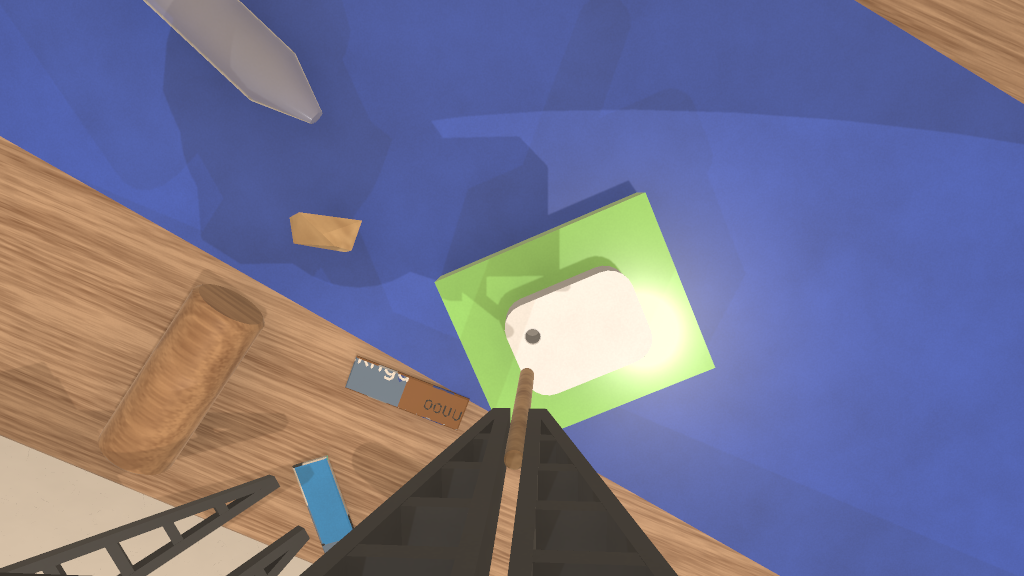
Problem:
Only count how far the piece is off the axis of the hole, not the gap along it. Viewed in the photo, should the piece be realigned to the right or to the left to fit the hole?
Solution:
Right

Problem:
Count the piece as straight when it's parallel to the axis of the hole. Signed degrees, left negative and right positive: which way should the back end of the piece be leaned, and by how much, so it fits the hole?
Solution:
+2°

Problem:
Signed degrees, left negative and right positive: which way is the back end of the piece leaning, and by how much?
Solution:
-2°

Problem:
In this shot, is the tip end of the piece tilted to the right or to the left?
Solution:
It's tilted to the right.

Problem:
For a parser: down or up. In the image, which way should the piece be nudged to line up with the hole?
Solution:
up
